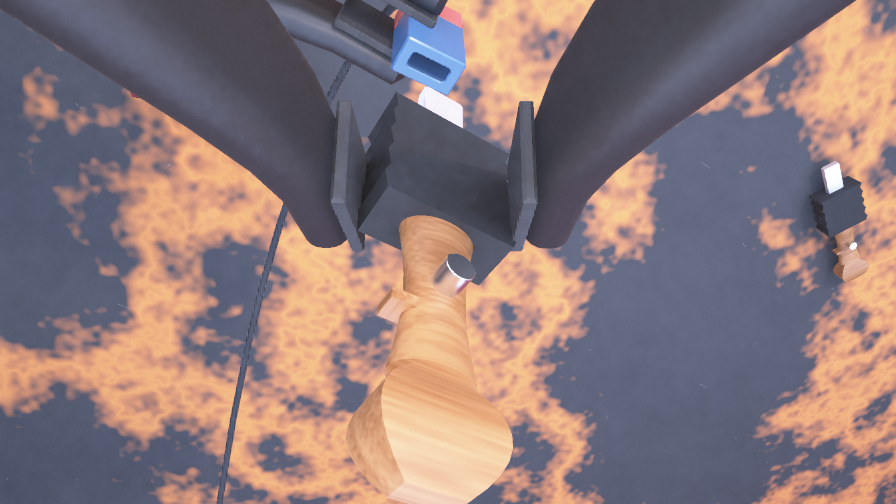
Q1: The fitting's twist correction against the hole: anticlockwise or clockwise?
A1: The twist correction is anticlockwise.
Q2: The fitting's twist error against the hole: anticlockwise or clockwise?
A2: The twist error is clockwise.
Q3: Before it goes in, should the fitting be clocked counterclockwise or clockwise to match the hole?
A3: counterclockwise
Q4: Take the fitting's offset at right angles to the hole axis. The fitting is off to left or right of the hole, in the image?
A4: Right
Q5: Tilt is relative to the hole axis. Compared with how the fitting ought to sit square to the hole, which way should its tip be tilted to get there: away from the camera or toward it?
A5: Toward it
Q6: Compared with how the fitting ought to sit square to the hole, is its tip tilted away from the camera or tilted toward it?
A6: Away from the camera
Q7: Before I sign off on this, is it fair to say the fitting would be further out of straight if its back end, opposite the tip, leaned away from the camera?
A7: No
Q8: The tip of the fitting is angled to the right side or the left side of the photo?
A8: It is angled to the right side.
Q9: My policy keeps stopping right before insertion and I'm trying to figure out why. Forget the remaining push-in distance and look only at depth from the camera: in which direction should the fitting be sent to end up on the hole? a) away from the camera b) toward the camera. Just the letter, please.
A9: a
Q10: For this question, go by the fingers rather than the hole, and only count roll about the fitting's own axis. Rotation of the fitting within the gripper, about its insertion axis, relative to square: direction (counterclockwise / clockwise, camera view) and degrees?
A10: clockwise, 32°
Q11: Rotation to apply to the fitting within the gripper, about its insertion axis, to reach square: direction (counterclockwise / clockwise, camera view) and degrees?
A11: counterclockwise, 32°
